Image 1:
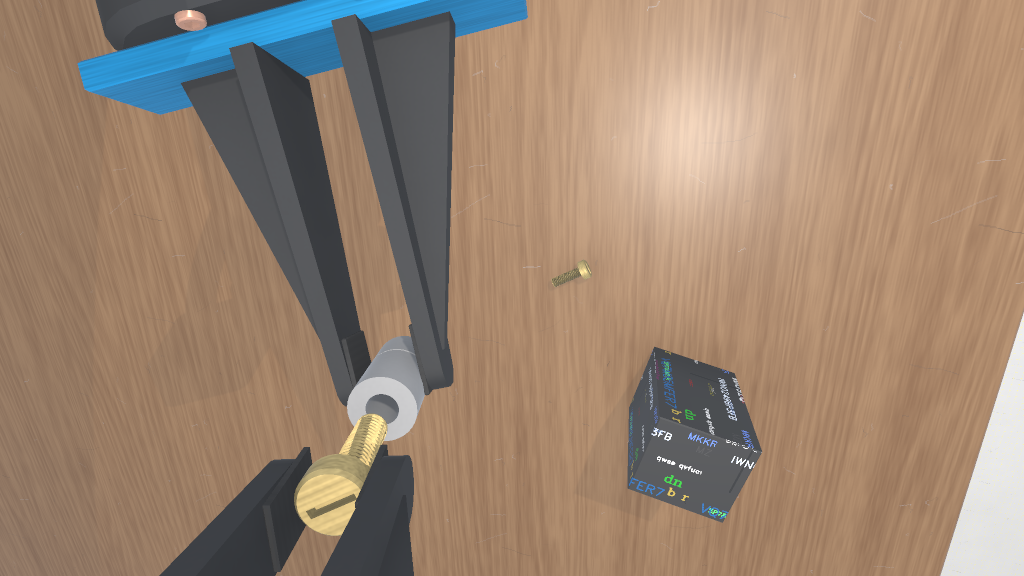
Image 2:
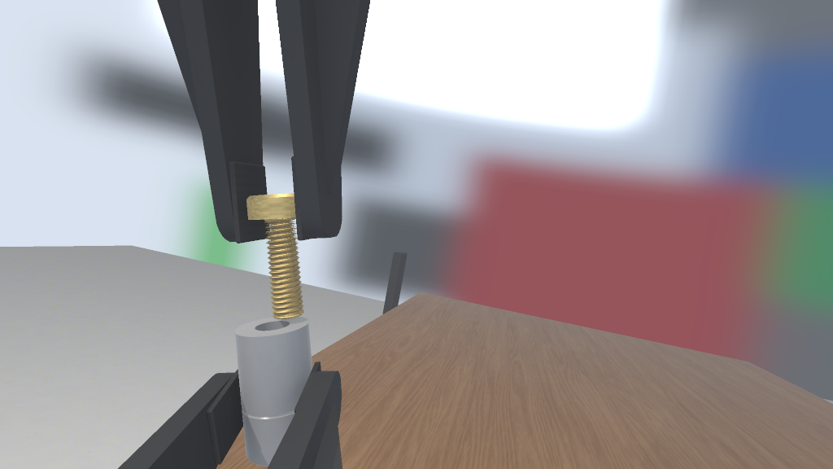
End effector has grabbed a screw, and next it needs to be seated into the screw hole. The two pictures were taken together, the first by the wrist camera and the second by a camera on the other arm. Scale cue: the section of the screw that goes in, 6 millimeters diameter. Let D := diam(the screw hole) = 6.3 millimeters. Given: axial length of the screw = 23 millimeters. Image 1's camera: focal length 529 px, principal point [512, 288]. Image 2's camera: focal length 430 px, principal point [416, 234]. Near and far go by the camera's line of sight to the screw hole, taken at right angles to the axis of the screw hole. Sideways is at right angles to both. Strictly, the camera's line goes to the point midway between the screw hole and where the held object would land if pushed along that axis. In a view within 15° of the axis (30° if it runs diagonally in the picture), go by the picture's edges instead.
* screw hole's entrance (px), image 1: [382, 409]
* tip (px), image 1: [372, 427]
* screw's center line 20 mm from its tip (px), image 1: [338, 491]
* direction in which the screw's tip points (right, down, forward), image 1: [0.00, -0.23, 0.97]
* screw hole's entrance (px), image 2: [272, 325]
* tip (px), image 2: [288, 315]
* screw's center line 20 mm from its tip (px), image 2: [279, 212]
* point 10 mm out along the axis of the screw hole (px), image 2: [268, 273]
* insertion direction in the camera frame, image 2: [0.06, 1.00, 0.08]
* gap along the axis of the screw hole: 1.2 mm
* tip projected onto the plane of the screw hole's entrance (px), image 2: [289, 321]
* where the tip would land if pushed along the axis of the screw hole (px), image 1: [374, 423]
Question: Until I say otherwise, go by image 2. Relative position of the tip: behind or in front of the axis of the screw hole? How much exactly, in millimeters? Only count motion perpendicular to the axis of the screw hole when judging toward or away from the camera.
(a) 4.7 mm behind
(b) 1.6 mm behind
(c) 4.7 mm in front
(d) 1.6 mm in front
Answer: b
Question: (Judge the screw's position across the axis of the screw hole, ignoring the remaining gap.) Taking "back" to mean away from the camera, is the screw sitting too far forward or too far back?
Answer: too far back
